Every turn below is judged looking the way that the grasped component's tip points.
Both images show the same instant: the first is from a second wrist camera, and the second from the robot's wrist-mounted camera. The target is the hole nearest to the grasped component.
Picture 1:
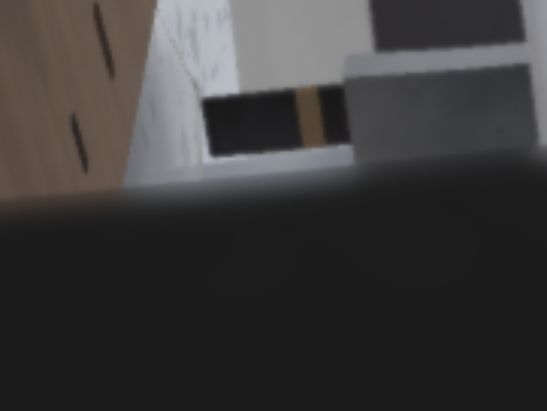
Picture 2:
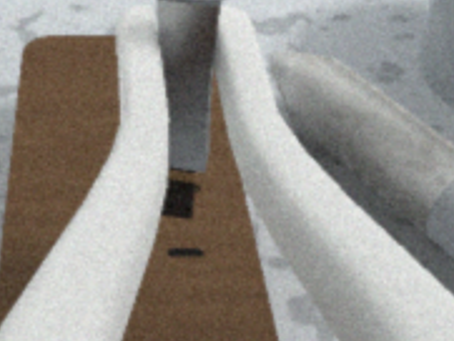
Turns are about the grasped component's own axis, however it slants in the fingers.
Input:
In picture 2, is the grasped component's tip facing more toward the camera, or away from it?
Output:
Away

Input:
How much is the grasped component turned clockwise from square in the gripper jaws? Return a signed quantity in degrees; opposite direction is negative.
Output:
13.6

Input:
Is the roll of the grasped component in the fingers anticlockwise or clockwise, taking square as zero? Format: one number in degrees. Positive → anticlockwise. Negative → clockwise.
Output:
-13.6
